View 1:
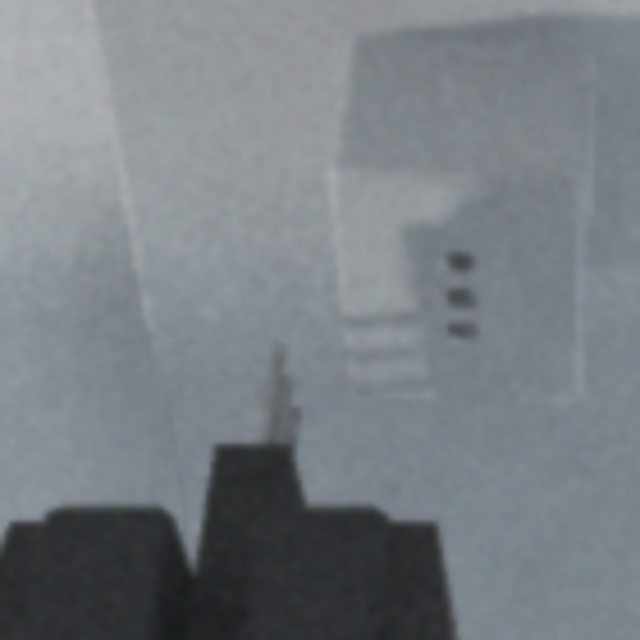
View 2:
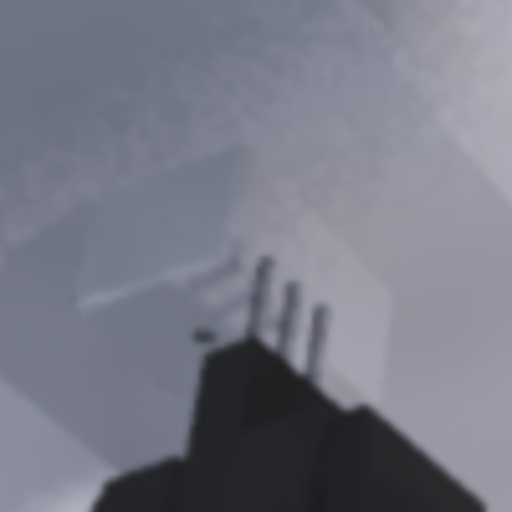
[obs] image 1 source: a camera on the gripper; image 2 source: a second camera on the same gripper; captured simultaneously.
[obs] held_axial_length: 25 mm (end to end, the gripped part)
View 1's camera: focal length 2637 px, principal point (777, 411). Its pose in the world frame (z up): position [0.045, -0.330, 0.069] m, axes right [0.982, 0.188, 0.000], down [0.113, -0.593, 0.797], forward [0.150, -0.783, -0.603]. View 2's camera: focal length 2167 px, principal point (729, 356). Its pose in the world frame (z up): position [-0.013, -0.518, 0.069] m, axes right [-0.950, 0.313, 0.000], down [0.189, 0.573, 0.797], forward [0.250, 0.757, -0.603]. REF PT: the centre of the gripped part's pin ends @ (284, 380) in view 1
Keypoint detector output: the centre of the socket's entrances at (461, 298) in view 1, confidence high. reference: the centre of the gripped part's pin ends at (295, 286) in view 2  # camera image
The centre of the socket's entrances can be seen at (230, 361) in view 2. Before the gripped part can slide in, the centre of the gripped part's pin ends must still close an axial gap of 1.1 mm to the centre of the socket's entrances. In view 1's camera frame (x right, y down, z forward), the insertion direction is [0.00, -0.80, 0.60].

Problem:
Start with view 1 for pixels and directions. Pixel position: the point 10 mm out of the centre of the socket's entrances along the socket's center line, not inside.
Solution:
(445, 470)
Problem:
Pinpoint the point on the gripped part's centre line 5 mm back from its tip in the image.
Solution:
(272, 463)
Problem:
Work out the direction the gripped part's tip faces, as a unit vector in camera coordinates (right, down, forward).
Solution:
[0.00, -0.80, 0.60]
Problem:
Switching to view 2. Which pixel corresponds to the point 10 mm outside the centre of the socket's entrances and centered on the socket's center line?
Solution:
(206, 498)
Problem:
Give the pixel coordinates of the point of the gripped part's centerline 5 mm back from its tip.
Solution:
(284, 355)
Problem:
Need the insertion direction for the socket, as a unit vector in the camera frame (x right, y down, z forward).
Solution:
[0.00, -0.80, 0.60]
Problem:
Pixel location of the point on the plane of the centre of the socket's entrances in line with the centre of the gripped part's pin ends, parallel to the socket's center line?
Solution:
(297, 271)
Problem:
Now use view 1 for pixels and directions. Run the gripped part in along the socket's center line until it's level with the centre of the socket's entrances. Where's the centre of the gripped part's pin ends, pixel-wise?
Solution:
(286, 362)
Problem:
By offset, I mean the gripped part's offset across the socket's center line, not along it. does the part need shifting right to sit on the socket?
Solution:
yes
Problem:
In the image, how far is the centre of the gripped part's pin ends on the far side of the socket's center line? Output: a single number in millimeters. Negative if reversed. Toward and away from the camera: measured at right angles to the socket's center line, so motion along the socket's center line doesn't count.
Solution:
6.5
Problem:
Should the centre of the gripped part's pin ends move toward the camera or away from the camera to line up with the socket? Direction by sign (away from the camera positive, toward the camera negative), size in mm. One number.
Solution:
-6.5
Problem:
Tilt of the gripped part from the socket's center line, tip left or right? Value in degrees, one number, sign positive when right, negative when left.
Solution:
0
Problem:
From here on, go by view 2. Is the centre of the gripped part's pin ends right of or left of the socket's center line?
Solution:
right
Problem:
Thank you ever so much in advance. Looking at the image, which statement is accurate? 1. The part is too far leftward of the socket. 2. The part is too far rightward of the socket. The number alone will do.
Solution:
2
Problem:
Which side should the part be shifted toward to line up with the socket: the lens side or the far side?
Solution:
the far side
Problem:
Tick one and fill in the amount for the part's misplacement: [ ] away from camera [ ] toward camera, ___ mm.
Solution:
Toward camera, 9.7 mm
